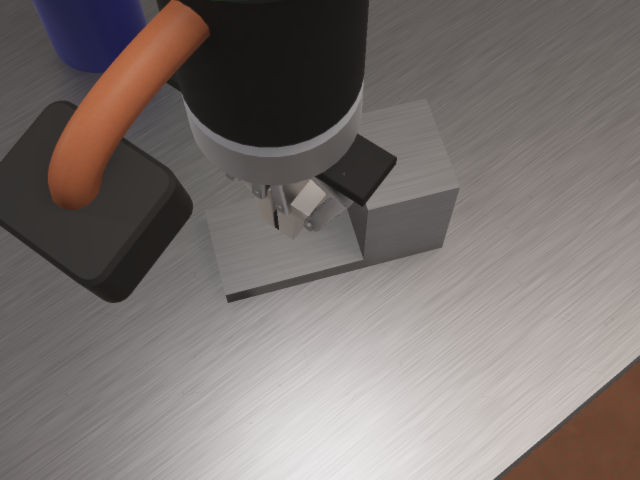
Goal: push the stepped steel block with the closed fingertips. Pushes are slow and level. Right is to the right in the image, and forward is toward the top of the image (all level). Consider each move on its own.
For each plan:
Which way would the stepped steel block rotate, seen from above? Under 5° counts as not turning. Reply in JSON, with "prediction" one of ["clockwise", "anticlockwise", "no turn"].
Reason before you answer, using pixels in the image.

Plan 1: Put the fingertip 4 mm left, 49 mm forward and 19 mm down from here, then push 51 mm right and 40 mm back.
Center of mass: (368, 198)
Path: (281, 146) to (383, 217)
Looking along the push, its line passes 11 mm right of the center of mass.
Pushing on the right turns it counterclockwise.
Answer: {"prediction": "anticlockwise"}

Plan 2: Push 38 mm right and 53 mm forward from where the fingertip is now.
Center of mass: (368, 198)
Path: (286, 217) to (365, 120)
Looking along the push, its line passes 17 mm left of the center of mass.
Pushing on the left turns it clockwise.
Answer: {"prediction": "clockwise"}

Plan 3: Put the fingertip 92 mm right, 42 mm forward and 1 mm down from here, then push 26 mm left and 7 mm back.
Center of mass: (368, 198)
Path: (474, 140) to (423, 153)
The line of the push goes through the center of mass.
That leaves almost no lever to turn it.
Answer: {"prediction": "no turn"}
